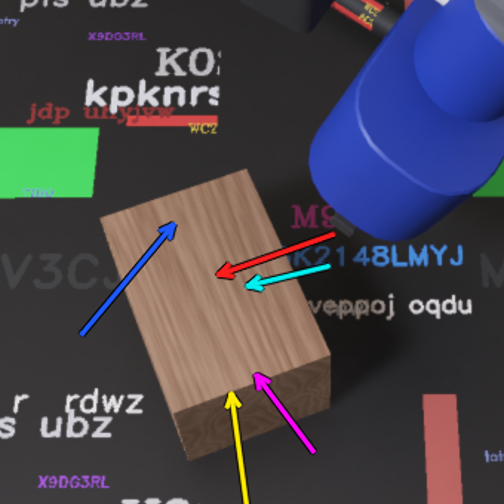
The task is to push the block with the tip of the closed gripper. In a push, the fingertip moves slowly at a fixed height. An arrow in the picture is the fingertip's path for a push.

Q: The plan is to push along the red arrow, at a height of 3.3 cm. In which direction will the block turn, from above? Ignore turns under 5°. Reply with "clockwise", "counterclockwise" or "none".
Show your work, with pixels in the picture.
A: The push goes from (333, 234) to (219, 274).
In the picture, it goes mostly left.
The center of mass is at (217, 315). Projected to the push's height, it's at (216, 308).
The push's line passes above the center of mass.
Pushing left, above the center of mass, turns it counterclockwise.
Answer: counterclockwise
